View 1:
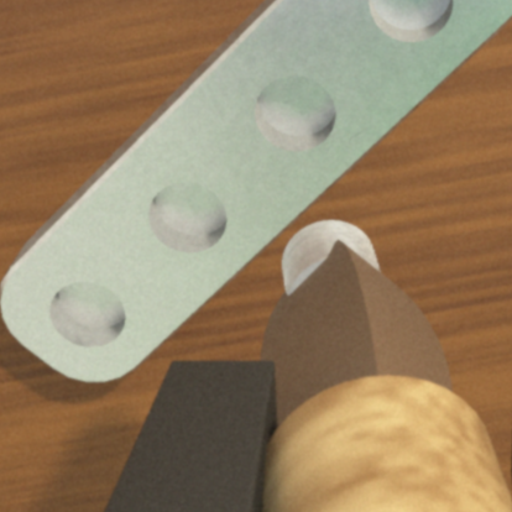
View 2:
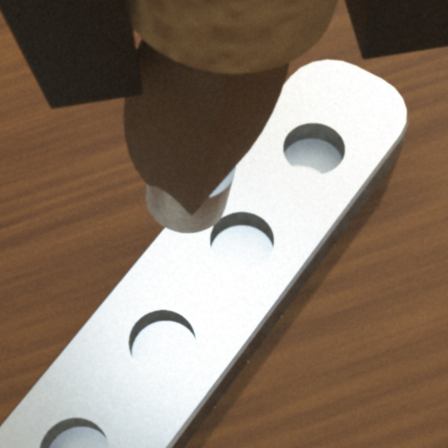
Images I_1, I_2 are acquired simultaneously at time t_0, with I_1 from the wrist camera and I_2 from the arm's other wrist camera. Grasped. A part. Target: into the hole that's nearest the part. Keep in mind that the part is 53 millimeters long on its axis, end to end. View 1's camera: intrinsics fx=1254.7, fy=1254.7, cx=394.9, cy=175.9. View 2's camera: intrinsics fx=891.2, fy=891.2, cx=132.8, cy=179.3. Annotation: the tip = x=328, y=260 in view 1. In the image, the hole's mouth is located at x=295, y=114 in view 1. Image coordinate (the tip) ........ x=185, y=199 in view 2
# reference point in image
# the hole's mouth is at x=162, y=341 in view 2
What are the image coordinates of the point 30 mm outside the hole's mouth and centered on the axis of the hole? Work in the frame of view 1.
x=275, y=212

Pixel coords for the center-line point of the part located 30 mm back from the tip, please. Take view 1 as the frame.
x=368, y=435

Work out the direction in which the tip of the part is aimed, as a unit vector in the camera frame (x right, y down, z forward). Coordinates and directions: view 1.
[-0.15, -0.40, 0.90]

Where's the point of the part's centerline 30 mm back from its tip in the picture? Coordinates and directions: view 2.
x=217, y=28

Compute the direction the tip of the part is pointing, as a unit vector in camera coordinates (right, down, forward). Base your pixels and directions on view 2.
[-0.04, 0.51, 0.86]

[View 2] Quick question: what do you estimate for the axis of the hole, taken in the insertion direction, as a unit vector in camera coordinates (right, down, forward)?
[0.11, 0.50, 0.86]

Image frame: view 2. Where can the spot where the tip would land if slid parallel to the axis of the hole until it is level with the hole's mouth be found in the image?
x=202, y=330

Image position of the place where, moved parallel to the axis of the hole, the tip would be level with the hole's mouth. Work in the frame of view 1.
x=344, y=107

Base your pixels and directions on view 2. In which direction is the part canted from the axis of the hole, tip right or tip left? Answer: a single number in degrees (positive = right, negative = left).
-9

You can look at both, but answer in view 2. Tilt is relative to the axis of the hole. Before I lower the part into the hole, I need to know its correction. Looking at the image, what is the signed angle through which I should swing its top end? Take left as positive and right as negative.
9°

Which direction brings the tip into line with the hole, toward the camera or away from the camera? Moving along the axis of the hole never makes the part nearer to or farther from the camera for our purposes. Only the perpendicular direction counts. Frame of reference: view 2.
Toward

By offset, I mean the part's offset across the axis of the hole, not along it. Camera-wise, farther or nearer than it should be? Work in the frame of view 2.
Farther

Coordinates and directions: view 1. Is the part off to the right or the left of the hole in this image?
The right

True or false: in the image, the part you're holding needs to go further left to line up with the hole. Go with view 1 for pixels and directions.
True

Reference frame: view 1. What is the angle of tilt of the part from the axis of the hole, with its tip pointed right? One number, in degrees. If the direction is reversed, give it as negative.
-9
